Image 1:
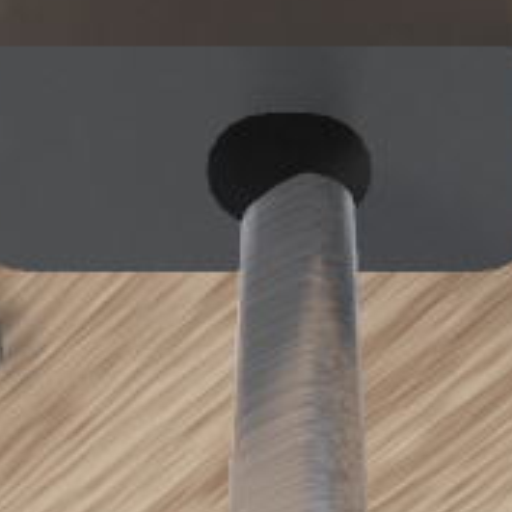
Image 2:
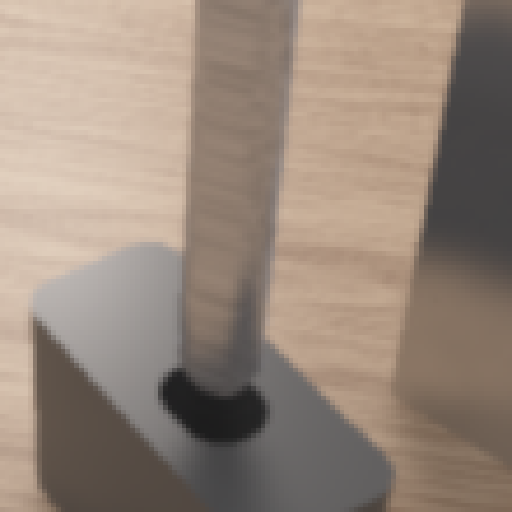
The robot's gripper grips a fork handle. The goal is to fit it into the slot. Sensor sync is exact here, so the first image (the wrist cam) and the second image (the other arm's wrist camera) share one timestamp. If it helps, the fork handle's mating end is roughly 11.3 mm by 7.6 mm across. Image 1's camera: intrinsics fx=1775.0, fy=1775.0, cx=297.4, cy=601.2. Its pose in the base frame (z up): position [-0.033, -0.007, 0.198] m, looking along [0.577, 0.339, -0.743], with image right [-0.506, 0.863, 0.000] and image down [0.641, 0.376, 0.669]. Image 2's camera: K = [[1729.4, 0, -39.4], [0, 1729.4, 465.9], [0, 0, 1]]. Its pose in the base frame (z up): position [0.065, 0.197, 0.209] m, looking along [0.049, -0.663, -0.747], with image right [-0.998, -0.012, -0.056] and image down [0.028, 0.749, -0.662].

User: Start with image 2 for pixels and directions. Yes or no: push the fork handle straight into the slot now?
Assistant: No. Twist the fork handle 30 degrees clockwise, as seen from its back end. Then guide it straight in.
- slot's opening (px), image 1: (289, 172)
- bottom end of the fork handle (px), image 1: (297, 198)
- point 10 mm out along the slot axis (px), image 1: (288, 223)
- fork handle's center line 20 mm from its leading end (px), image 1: (297, 311)
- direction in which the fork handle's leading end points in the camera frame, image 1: [0.00, -0.67, 0.74]
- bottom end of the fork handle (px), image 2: (217, 380)
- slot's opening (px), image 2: (213, 401)
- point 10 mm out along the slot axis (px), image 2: (217, 348)
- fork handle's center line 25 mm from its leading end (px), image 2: (229, 236)
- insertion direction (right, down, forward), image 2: [0.06, 0.66, 0.75]
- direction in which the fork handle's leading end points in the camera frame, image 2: [0.06, 0.66, 0.75]
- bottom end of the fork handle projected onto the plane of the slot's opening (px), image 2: (215, 405)
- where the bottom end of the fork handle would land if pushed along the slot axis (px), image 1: (297, 174)

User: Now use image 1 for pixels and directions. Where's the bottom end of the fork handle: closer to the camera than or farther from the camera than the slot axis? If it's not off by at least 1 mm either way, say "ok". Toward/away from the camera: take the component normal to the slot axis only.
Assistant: ok

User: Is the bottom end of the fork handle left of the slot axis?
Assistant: no

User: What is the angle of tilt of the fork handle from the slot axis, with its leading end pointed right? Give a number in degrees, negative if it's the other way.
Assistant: 0
